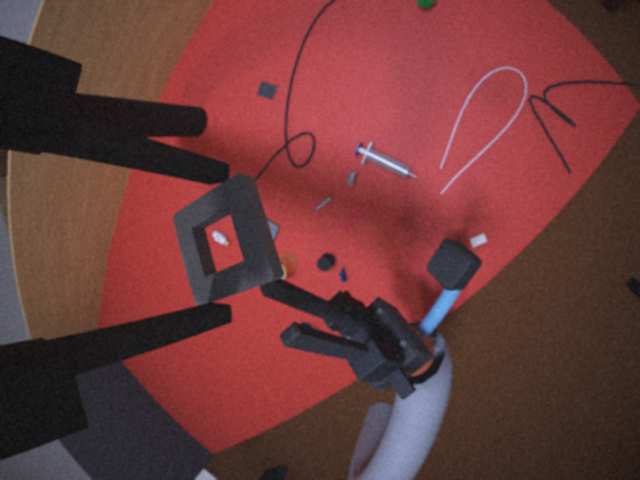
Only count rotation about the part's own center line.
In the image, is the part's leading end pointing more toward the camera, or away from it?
away

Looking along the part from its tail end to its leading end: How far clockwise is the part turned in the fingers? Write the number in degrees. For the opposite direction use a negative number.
-19
